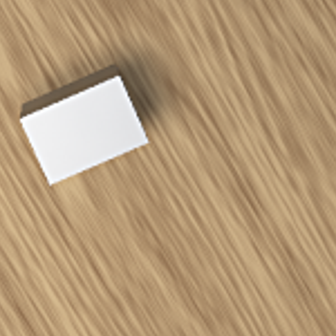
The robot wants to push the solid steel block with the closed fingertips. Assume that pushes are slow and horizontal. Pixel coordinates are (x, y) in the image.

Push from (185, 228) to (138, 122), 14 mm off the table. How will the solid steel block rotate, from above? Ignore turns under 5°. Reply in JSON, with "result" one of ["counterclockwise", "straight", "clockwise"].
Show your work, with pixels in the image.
In the image, it goes mostly up.
The center of mass is at (83, 122).
The push's line passes right of the center of mass.
Pushing up, right of the center of mass, turns it counterclockwise.
Answer: {"result": "counterclockwise"}
